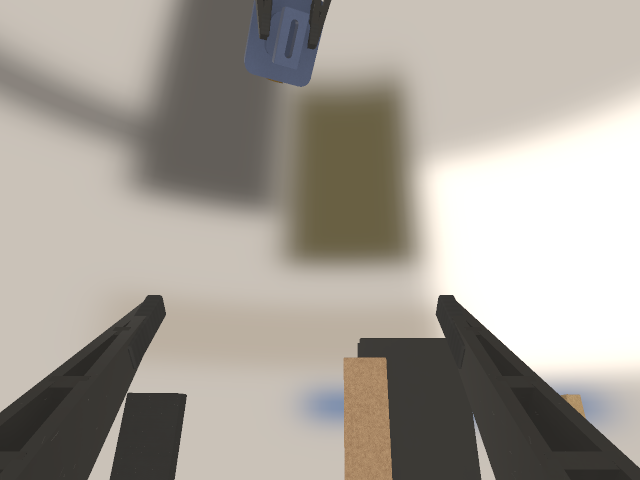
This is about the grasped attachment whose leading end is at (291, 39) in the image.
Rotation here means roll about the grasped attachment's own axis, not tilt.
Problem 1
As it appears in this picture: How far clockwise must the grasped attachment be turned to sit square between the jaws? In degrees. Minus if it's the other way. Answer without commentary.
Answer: -5

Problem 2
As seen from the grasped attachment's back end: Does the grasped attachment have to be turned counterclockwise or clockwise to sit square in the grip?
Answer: Clockwise

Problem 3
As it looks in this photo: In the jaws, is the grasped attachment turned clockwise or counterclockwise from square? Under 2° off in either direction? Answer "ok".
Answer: Clockwise
